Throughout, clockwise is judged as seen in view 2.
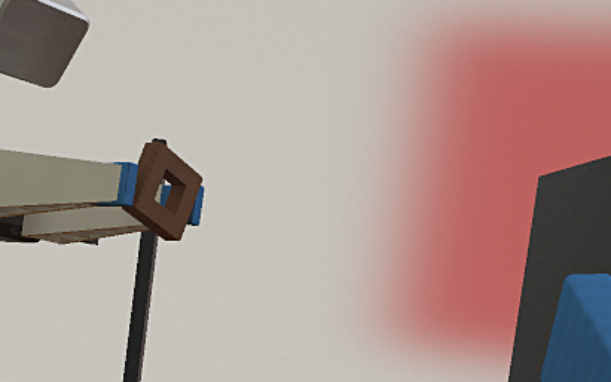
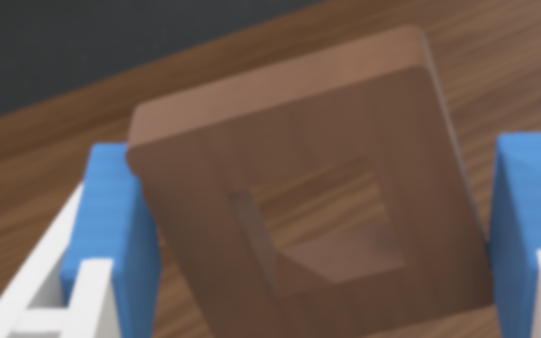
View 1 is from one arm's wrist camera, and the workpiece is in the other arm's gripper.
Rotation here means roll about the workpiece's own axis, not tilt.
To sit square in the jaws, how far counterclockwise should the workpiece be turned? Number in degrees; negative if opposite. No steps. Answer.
-16.6
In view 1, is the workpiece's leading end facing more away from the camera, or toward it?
Toward
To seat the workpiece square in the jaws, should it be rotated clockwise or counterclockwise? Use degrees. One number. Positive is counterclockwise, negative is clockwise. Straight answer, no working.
-16.6
